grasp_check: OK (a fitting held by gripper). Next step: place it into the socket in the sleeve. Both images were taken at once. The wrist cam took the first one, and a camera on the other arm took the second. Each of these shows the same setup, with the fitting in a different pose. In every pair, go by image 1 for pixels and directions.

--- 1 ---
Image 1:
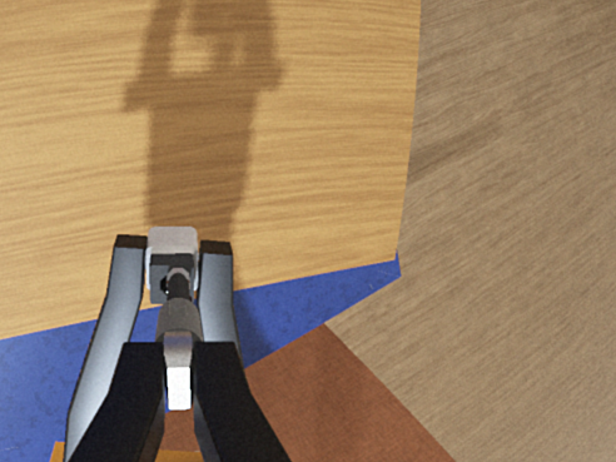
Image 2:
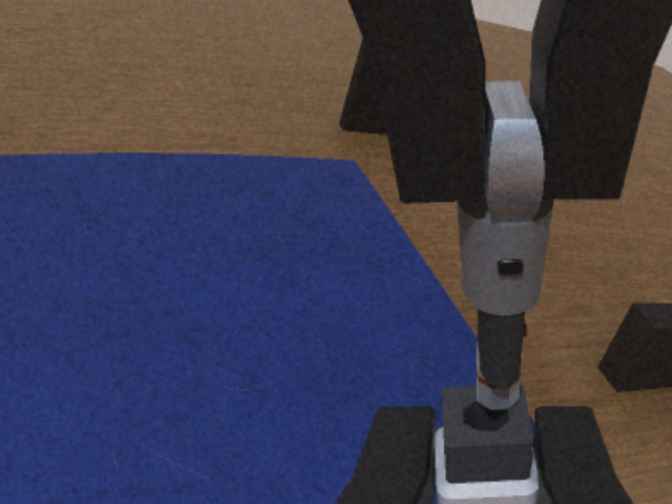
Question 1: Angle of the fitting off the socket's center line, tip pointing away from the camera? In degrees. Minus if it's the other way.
-2
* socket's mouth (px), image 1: [171, 285]
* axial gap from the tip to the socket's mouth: 0.8 mm

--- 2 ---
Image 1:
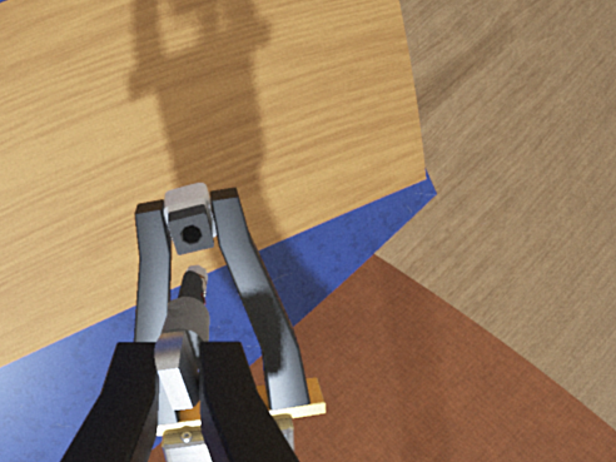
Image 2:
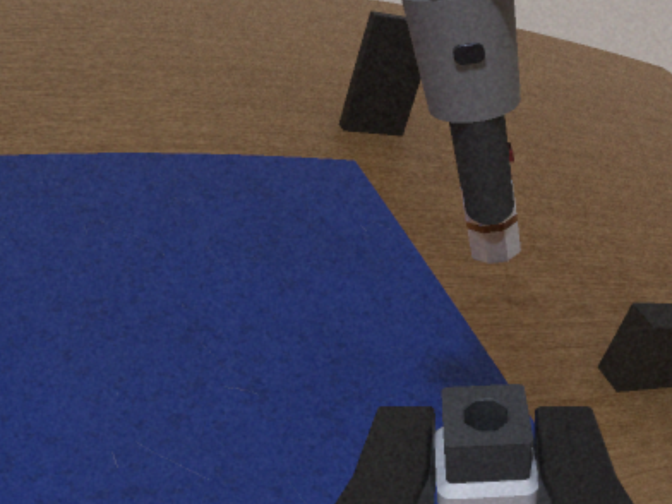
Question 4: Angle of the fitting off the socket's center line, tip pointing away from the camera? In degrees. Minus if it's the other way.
-1
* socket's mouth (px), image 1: [191, 234]
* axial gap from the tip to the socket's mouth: 28.8 mm

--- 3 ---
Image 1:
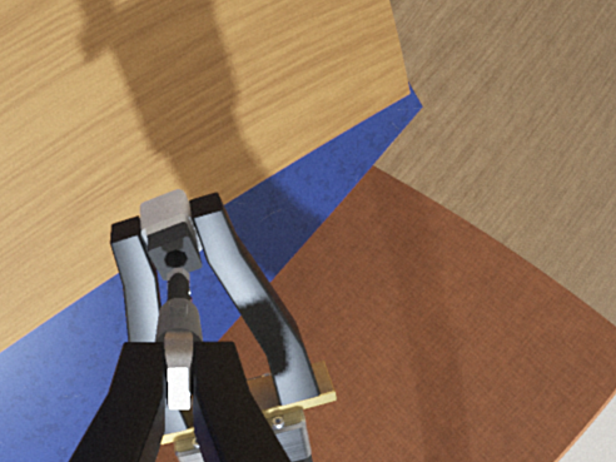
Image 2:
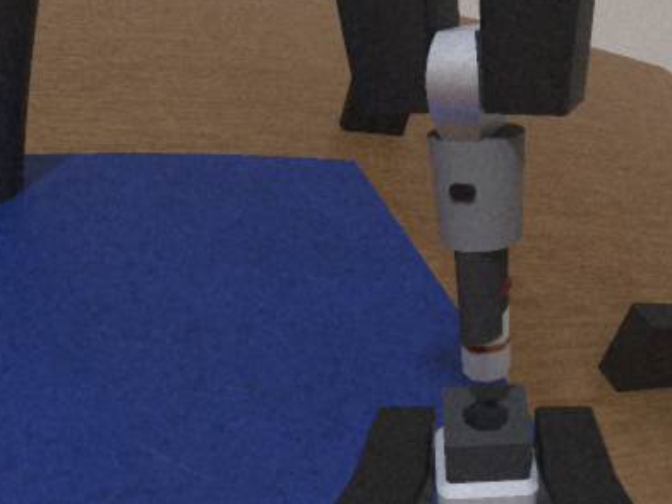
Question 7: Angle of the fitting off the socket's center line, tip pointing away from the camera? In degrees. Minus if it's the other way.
10
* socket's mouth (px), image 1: [175, 259]
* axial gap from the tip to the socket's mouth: 8.7 mm

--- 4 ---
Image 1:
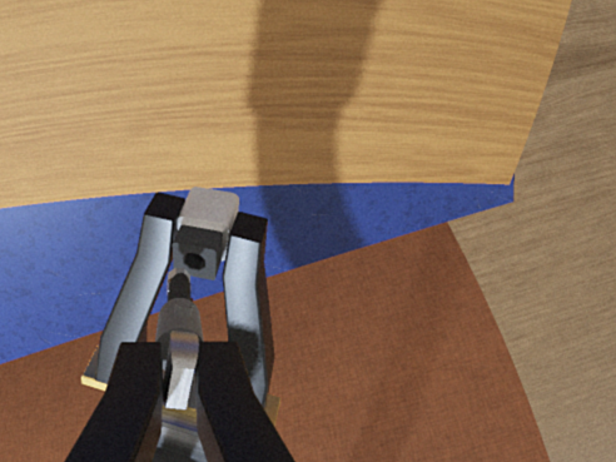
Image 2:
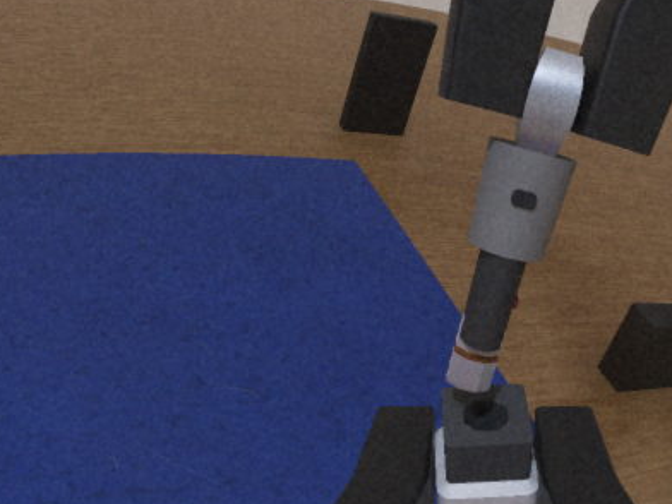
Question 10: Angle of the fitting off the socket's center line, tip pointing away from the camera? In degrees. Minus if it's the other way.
22
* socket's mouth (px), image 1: [194, 261]
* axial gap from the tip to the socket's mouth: 6.9 mm
